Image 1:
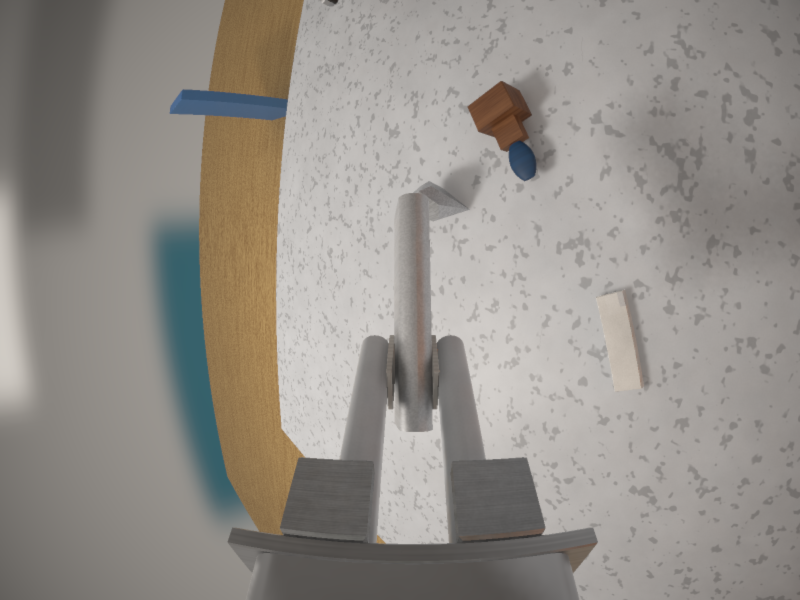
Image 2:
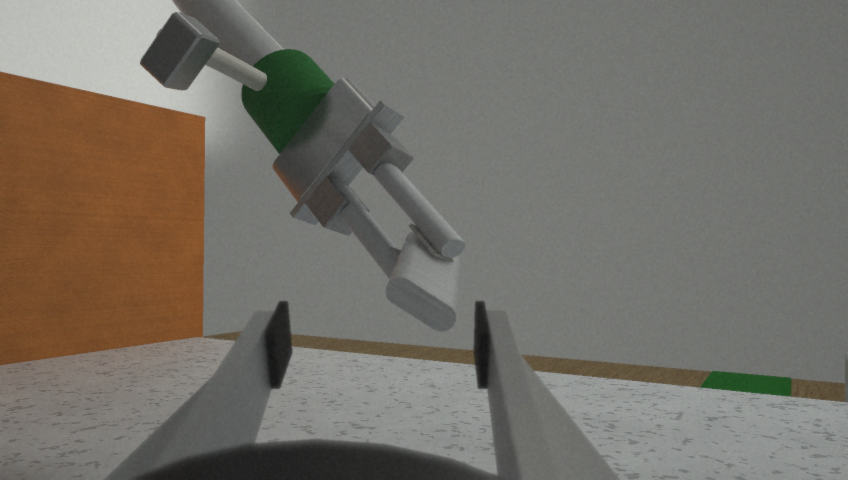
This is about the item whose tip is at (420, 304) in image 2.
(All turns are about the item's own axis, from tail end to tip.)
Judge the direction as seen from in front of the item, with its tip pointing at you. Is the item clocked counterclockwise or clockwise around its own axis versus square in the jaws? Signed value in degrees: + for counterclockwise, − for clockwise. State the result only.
+7
